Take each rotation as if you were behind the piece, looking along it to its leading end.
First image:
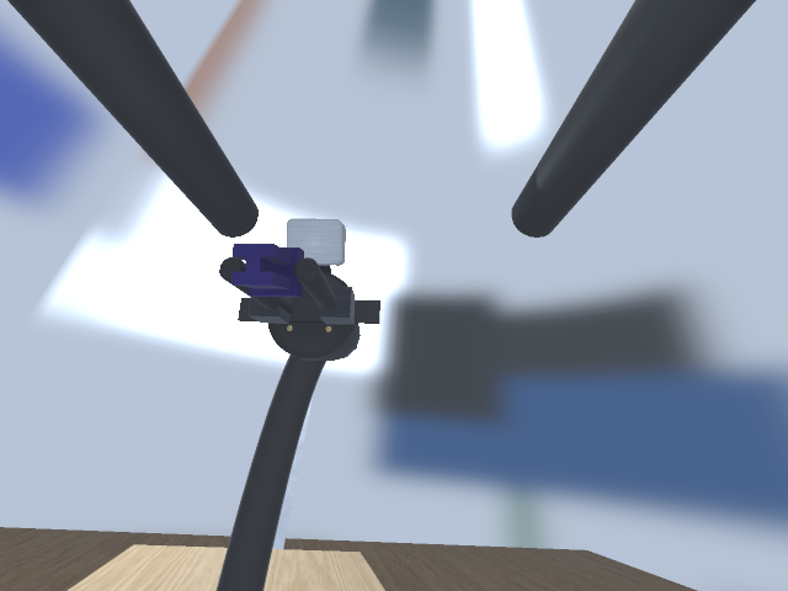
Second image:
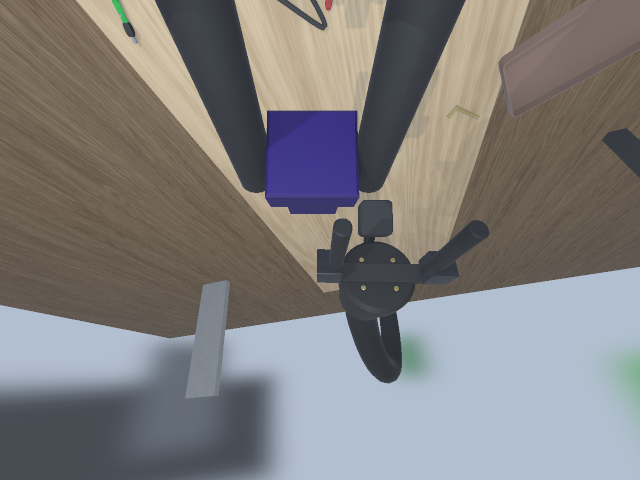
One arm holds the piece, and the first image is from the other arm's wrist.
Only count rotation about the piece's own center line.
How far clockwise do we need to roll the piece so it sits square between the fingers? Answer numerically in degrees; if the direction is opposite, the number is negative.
0.0
